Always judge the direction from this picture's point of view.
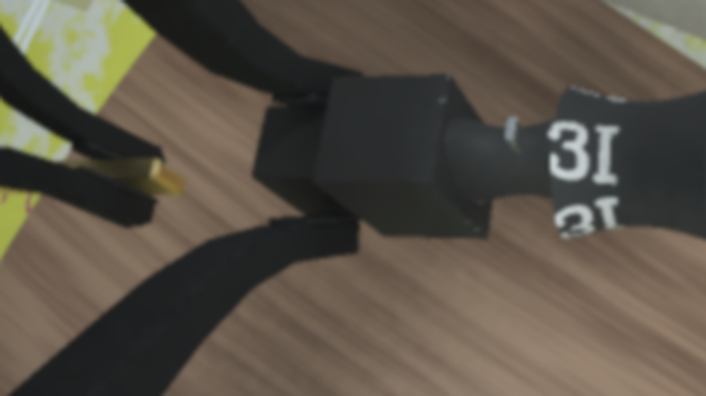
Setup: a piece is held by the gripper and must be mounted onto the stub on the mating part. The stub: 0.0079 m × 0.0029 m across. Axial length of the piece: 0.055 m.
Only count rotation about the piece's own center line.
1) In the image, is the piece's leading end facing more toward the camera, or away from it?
Away
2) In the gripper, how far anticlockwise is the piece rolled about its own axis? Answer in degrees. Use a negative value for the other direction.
-19.7
